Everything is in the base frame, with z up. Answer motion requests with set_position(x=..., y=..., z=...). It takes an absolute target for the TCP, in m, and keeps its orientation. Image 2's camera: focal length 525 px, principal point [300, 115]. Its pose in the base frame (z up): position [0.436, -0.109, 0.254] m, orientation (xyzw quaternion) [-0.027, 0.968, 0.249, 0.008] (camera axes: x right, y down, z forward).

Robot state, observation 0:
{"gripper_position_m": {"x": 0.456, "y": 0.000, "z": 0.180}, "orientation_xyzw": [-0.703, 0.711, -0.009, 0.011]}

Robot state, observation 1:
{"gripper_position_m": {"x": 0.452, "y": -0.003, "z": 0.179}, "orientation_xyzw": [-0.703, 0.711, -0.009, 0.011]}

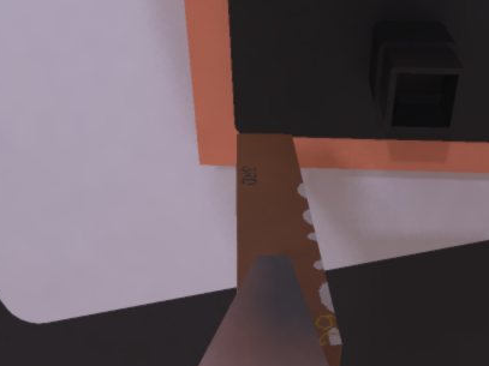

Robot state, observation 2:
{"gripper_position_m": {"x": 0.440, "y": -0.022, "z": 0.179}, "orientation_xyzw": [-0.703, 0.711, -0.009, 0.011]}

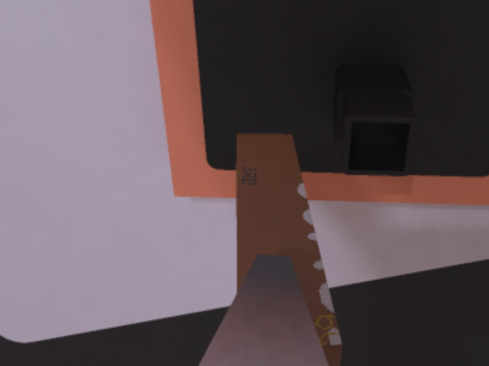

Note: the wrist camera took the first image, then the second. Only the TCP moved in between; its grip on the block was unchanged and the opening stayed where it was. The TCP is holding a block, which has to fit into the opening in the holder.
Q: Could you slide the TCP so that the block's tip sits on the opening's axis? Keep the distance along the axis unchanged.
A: set_position(x=0.402, y=-0.023, z=0.179)
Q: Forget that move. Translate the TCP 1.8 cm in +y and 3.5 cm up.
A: set_position(x=0.440, y=-0.004, z=0.214)
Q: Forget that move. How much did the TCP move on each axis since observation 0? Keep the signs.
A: {"x": -0.016, "y": -0.022, "z": -0.001}
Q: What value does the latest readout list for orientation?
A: [-0.703, 0.711, -0.009, 0.011]
